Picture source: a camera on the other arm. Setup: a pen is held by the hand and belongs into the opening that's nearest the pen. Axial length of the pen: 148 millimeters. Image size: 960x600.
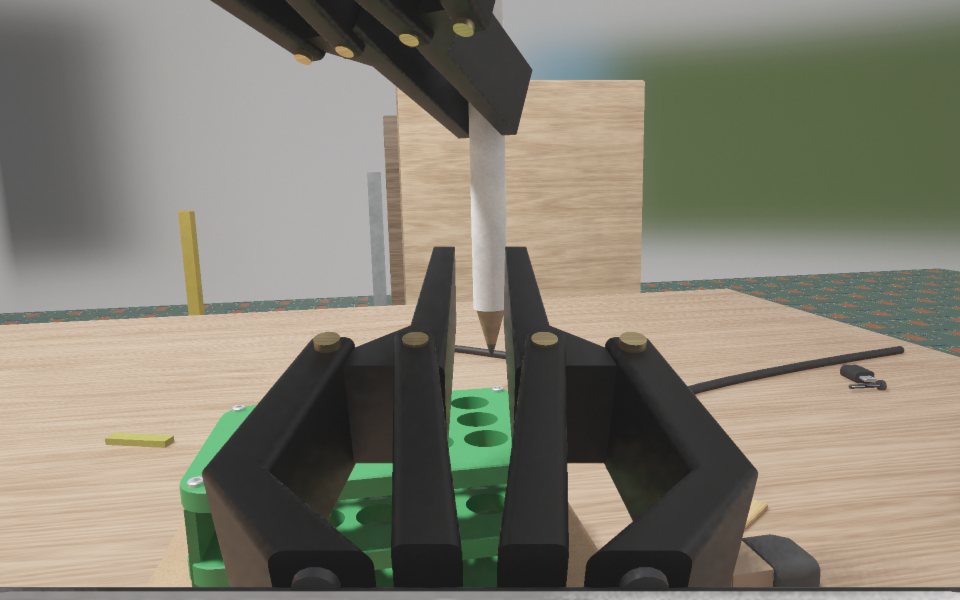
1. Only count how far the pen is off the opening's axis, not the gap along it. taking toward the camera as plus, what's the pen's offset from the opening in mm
+3 mm
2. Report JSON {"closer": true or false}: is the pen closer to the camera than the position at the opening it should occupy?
{"closer": true}
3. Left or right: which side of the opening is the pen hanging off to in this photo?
right
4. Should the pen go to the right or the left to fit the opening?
It should go to the left.
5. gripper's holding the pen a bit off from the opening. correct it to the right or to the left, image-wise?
to the left
